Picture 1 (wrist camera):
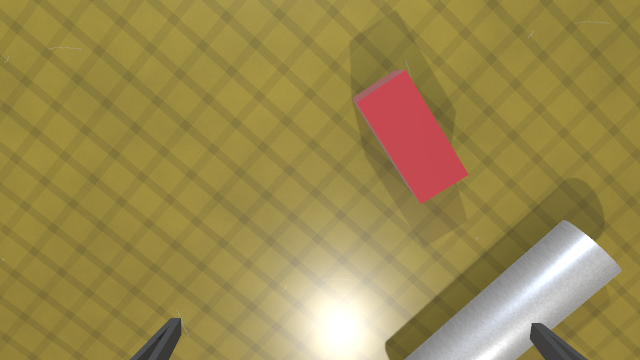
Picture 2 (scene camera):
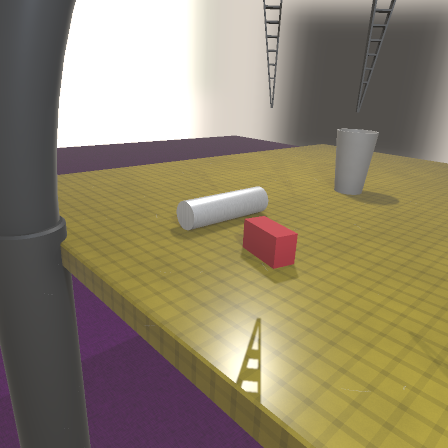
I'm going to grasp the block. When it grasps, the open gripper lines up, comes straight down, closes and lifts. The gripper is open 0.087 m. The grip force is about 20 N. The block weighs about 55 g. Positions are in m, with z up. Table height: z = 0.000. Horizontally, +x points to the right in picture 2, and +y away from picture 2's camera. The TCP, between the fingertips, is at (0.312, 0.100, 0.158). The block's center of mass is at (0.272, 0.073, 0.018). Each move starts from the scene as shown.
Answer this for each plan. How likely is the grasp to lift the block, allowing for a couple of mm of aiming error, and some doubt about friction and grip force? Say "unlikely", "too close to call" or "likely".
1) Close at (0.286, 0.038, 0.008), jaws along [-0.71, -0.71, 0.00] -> unlikely
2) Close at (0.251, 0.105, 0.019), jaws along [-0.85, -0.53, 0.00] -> unlikely
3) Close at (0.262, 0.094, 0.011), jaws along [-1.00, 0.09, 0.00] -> too close to call
